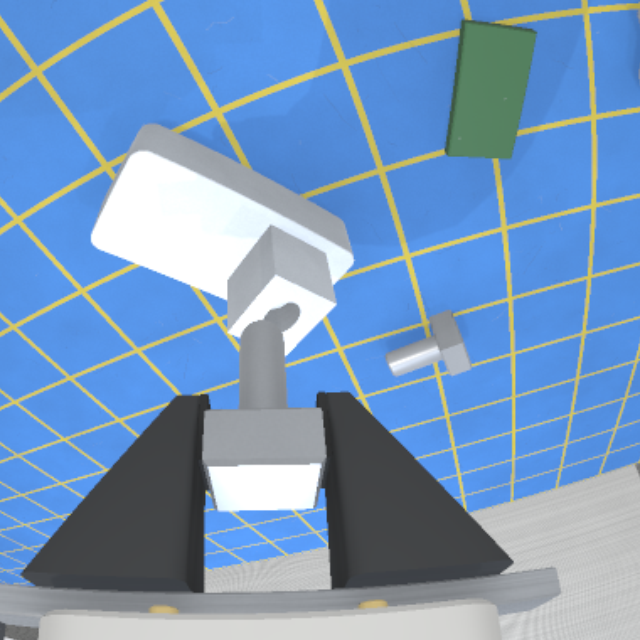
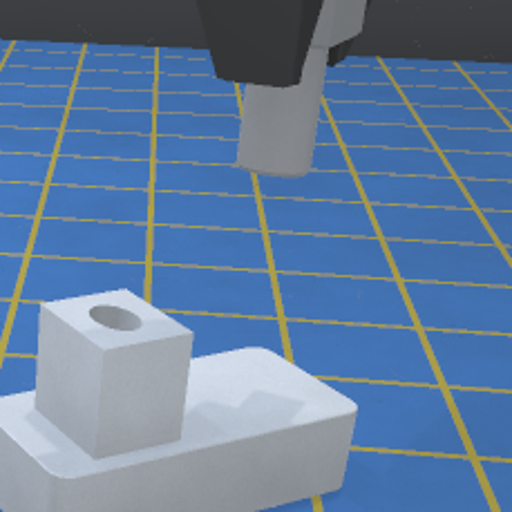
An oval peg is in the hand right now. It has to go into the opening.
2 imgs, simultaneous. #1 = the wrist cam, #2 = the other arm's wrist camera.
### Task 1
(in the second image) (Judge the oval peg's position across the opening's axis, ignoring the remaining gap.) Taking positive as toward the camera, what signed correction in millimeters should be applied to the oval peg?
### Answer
-3.2 mm
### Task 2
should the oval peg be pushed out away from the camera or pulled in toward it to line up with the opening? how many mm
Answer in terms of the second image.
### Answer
pushed out away from the camera, 3.2 mm
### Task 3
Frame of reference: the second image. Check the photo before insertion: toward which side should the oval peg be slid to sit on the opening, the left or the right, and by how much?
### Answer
The left, 31.8 mm
